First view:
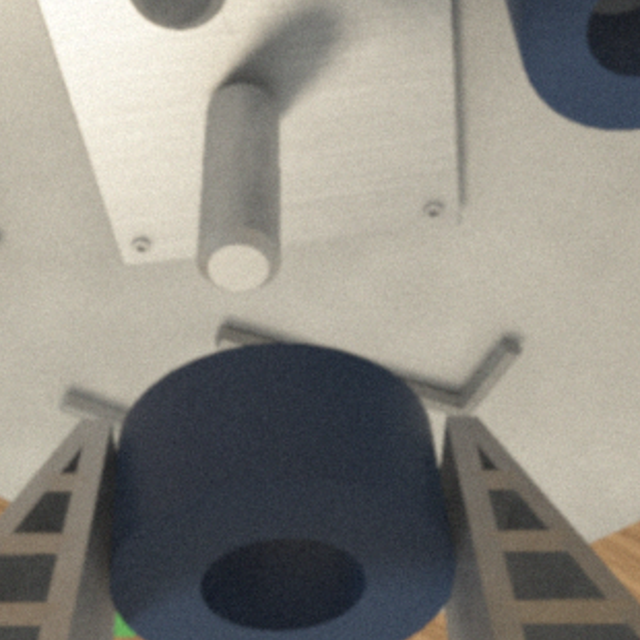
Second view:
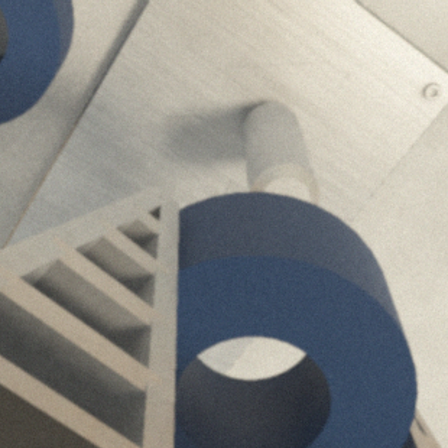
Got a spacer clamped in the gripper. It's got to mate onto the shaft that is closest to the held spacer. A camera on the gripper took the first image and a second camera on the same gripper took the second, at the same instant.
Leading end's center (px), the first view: (275, 453)
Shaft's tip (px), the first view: (238, 268)
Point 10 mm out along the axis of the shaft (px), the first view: (237, 311)
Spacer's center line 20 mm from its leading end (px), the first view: (283, 582)
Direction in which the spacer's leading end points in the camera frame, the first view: [-0.04, -0.74, 0.67]
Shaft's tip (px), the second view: (285, 201)
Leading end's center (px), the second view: (250, 323)
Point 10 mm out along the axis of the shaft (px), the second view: (289, 222)
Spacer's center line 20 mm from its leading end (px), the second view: (252, 401)
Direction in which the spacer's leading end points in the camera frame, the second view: [0.02, -0.52, 0.86]
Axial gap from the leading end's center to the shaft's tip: 0.0440 m
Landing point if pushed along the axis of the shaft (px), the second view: (241, 206)
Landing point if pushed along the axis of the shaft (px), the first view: (274, 236)
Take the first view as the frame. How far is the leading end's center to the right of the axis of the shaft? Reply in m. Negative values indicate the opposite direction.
0.0056
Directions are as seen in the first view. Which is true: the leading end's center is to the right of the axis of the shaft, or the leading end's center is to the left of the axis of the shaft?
Right
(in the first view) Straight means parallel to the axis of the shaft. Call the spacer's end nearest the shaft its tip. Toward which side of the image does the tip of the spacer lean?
Left
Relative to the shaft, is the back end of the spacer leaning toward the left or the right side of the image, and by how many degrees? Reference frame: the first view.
Toward the right side, 2 degrees
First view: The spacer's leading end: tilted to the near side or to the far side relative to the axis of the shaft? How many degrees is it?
0°
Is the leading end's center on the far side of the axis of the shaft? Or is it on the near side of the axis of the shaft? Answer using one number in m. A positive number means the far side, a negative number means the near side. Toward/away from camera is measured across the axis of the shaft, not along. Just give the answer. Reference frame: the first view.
-0.0066
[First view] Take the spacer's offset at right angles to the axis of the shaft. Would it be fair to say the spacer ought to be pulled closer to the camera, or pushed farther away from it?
pushed
